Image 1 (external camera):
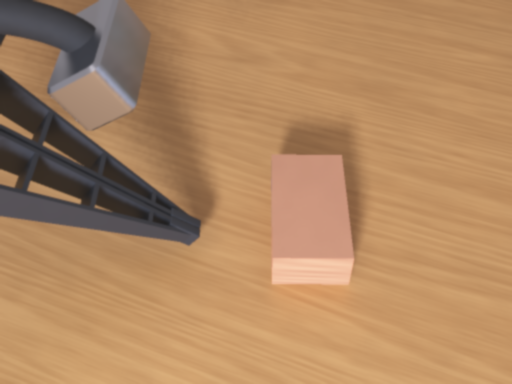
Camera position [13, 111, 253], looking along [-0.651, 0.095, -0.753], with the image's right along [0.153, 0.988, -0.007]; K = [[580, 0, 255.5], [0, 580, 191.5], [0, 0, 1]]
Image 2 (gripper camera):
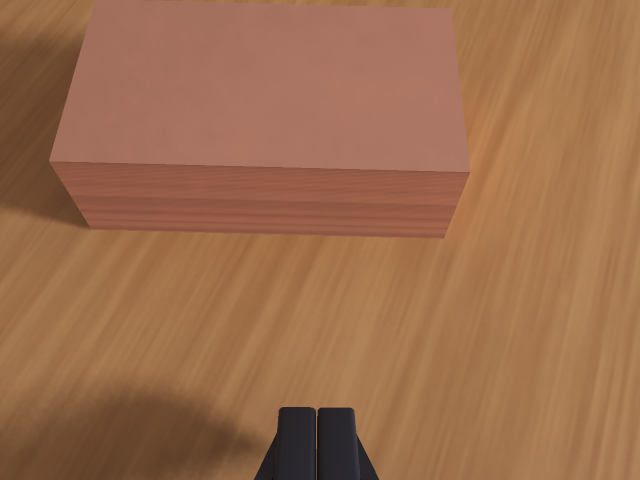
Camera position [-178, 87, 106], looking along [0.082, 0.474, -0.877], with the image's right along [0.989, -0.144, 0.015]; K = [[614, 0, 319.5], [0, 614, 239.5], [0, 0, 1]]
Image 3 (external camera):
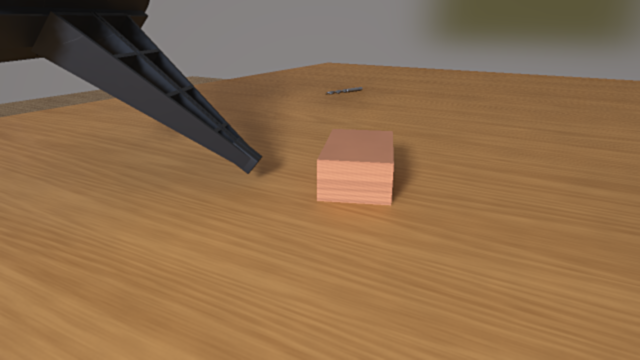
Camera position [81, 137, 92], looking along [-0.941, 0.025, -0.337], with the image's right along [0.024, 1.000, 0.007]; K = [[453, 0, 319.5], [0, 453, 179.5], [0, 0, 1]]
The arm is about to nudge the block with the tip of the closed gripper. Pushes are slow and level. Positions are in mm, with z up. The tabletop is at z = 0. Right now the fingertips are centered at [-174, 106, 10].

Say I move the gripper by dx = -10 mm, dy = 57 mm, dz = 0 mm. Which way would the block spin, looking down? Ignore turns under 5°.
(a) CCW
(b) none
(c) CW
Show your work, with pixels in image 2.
The push goes from [316, 433] to [223, 142].
In image 2, it goes mostly up.
The center of mass is at [270, 119]. Projected to the push's height, it's at [271, 124].
The push's line passes left of the center of mass.
Pushing up, left of the center of mass, turns it clockwise.
Answer: c

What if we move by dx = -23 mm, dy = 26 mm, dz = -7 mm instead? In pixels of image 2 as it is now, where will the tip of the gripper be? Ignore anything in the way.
[168, 312]

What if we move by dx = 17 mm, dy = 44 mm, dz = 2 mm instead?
[374, 177]

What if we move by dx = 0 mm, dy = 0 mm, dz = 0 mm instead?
[316, 432]

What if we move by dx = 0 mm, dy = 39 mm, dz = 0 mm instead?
[286, 216]
